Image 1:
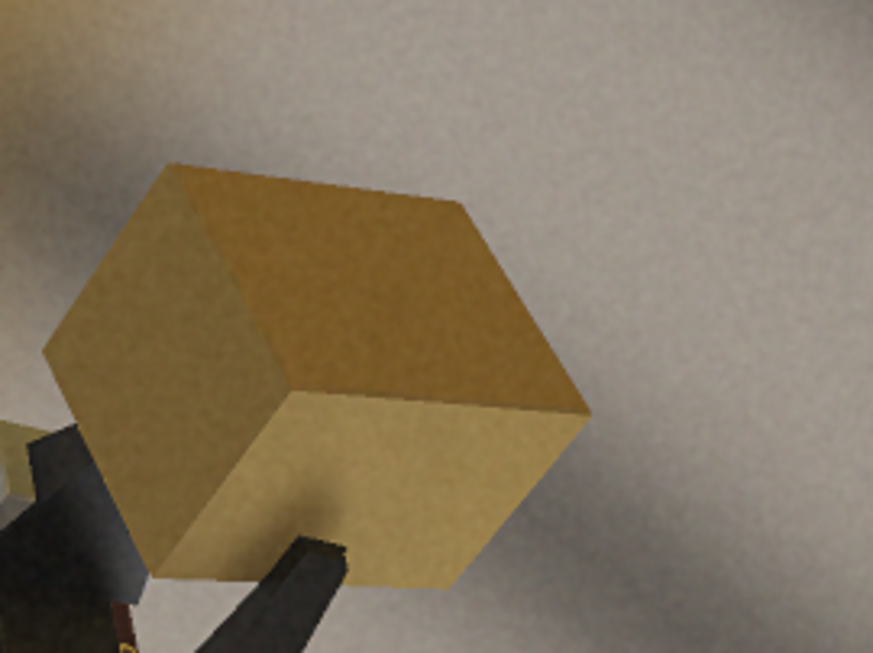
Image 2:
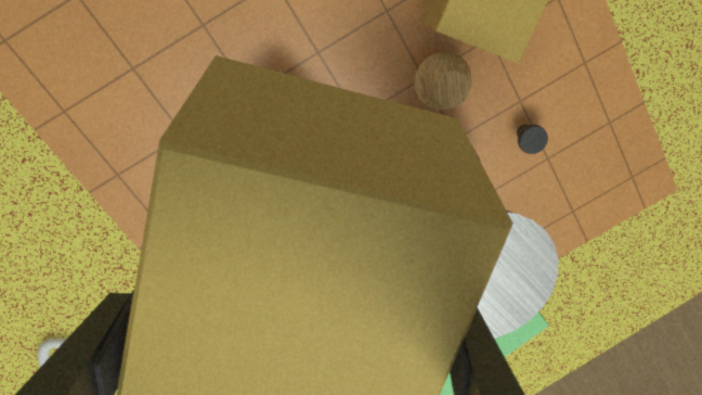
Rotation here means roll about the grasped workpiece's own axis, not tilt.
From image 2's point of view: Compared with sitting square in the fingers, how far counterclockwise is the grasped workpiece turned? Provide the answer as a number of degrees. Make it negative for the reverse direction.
-13
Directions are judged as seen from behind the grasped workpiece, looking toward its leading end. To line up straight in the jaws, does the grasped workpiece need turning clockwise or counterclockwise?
counterclockwise
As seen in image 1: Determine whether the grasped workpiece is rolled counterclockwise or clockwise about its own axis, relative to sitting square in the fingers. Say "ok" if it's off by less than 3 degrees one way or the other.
counterclockwise
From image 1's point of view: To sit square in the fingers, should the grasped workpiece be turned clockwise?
yes
